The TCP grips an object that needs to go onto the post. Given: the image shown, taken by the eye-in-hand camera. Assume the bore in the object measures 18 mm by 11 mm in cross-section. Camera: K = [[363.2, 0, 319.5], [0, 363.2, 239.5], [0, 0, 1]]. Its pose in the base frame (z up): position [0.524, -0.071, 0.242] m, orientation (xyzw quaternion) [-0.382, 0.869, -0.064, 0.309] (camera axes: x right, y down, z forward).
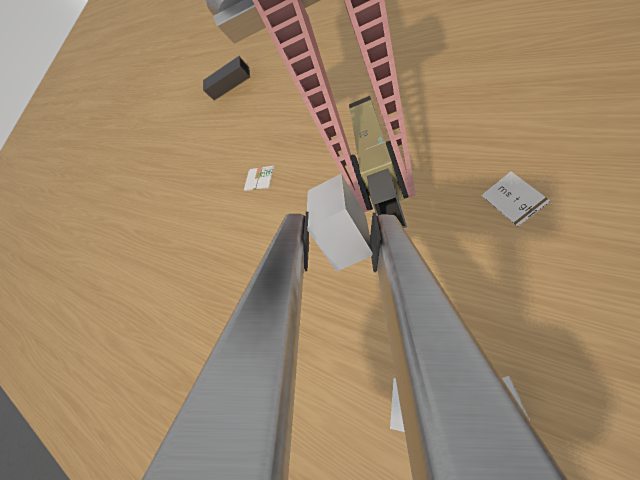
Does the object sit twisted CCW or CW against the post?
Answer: It sits twisted 7° CCW.

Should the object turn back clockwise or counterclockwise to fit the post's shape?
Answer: clockwise

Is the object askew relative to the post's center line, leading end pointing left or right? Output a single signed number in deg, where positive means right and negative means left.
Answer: -1

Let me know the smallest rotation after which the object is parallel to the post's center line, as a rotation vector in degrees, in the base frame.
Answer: [-1, -1, -2]

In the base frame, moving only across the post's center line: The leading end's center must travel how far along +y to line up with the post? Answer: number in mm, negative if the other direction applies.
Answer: -12

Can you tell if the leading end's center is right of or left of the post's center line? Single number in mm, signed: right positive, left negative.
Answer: -21

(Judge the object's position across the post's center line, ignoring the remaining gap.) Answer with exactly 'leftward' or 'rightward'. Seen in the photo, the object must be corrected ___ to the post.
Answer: rightward

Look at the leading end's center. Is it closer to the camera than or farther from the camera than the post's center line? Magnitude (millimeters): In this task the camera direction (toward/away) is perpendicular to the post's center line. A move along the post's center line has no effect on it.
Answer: 11 mm closer

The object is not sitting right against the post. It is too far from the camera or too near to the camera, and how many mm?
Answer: Too near to the camera, by 11 mm.

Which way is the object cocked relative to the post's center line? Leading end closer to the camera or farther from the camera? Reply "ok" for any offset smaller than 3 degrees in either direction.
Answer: ok

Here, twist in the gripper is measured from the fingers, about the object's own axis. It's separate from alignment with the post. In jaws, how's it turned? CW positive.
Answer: -30°

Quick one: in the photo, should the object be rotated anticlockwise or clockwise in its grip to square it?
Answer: It should be rotated clockwise in its grip.

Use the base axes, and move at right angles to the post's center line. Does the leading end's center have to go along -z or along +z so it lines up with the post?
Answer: -z

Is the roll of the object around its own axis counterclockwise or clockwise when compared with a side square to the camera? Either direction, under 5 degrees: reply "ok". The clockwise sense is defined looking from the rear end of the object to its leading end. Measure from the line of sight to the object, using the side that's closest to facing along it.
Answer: counterclockwise

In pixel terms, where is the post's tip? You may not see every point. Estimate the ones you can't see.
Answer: [390, 215]

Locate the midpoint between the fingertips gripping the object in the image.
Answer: [339, 228]

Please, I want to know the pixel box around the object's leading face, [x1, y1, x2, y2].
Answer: [307, 173, 365, 230]

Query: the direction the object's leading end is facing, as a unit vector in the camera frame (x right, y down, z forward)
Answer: [0.00, -0.57, 0.82]

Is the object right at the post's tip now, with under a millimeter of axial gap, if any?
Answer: yes

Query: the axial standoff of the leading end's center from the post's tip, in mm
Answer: 1

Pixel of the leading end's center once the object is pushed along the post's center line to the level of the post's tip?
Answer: [337, 202]

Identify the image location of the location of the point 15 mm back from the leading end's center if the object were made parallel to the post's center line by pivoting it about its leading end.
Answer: [338, 223]

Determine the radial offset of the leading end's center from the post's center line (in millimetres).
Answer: 23
